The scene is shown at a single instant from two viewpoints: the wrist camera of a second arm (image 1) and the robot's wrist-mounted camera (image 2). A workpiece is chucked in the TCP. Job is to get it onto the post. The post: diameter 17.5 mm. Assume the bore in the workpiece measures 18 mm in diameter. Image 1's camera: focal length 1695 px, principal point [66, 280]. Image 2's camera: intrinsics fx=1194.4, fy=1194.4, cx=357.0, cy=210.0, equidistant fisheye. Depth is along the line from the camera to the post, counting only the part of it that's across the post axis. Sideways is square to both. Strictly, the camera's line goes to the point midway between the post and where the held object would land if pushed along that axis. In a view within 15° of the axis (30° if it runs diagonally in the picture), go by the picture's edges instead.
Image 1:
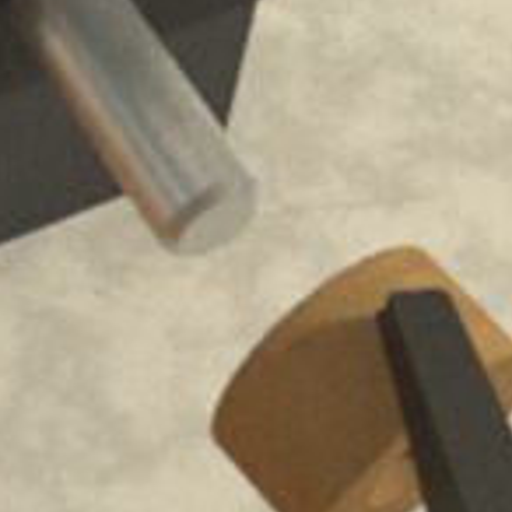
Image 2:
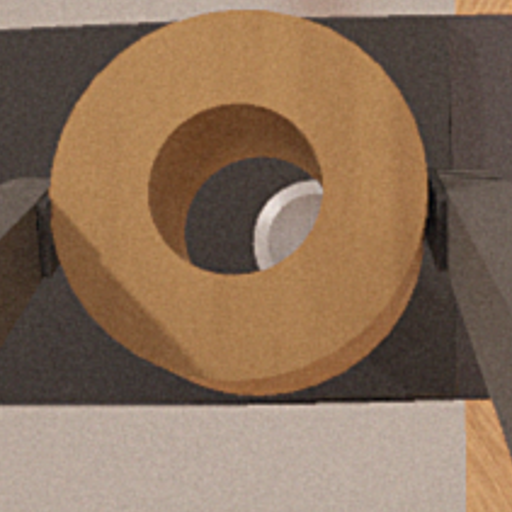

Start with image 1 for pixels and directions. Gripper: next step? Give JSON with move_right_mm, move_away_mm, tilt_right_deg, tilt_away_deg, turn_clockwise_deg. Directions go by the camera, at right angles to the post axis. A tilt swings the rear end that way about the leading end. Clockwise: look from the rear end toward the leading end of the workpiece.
{"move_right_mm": -2.2, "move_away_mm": 5.5, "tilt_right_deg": -8, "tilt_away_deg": -1, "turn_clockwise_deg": 0}
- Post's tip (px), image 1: [217, 226]
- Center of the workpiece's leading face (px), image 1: [320, 349]
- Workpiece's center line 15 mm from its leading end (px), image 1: [393, 427]
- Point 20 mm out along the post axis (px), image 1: [289, 331]
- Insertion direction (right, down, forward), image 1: [-0.47, -0.76, 0.45]
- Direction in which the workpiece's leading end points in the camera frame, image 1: [-0.58, -0.68, 0.45]
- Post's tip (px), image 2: [315, 240]
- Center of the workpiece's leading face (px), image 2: [259, 230]
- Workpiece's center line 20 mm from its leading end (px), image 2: [235, 189]
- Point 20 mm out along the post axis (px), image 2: [310, 229]
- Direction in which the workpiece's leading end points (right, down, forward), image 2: [0.04, 0.22, 0.97]
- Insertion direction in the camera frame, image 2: [-0.01, 0.09, 1.00]
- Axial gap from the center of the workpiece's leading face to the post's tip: 26.9 mm
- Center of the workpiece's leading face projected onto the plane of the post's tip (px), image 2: [273, 245]
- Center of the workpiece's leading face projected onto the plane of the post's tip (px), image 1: [221, 204]

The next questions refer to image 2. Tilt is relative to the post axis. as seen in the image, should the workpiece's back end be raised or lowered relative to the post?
it should be lowered.

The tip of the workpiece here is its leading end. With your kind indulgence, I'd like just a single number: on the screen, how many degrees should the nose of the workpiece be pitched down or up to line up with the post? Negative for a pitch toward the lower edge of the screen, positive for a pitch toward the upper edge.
+7°
